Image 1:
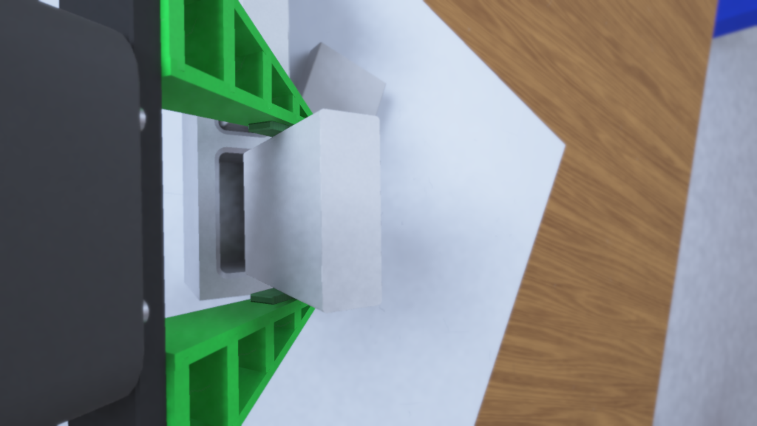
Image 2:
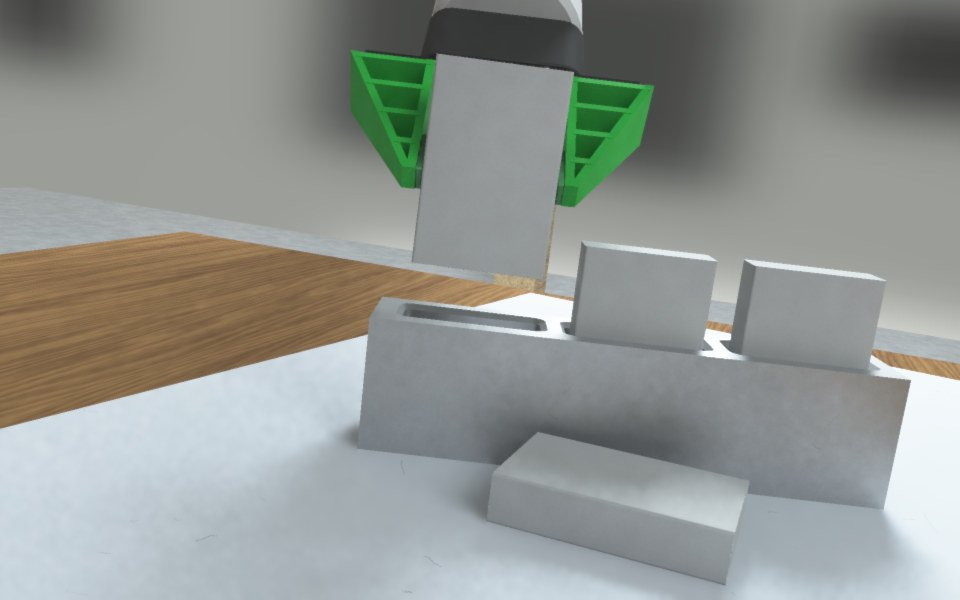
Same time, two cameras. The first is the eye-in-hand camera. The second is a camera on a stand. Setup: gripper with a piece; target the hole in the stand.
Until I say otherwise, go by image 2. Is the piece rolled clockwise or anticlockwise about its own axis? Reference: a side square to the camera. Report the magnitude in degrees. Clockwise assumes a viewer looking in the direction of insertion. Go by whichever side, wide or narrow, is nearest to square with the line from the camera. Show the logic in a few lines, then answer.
Across its leading end, its midline runs from [413, 259] to [542, 276]
Square to the camera, that would run from [413, 259] to [542, 276]
So it's rolled about 0°
Final answer: 0°
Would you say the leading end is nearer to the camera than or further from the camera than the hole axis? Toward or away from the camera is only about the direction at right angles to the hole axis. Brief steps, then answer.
Image 2: leading end at [477, 267], hole at [472, 317]
Image 1: leading end at [265, 213], hole at [245, 213]
Let g be the gap along the axis, d the offset away from image 2's camera, and s the offset to the right in image 2
s ≈ -0.1 mm
In image 2 it looks 17.7 mm out along the axis: 0.98 g + 0.21 d = 17.7
In image 1 it looks 7.5 mm out along the axis: 0.25 g - 0.97 d - 0.03 s = 7.5
Solving: g = 18.7 mm, d = -2.9 mm
Final answer: Nearer
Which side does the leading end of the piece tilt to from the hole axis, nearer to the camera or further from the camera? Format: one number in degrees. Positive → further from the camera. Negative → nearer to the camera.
-1
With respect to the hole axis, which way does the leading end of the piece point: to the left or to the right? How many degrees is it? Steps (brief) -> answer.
Leading end at [477, 267]
50 mm back along its center line: [496, 127]
If it were straight, that would be at [494, 126]
The difference has a component of 2.5 px to the right
At about 2.87 px/mm, that's 2.5 / 2.87 = 0.9 mm
Its tail end leans asin(0.9 / 50) = 1° that way, so its leading end points to the left
Final answer: 1° left
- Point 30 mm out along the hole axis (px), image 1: [266, 213]
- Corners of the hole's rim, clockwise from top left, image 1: [219, 151], [268, 154], [269, 270], [221, 274]
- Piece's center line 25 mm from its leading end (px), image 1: [287, 212]
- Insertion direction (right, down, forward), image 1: [-0.53, -0.02, 0.85]
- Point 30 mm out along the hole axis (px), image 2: [481, 235]
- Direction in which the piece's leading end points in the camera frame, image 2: [-0.13, 0.97, 0.19]
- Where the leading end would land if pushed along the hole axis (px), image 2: [471, 318]
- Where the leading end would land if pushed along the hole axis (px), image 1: [252, 213]
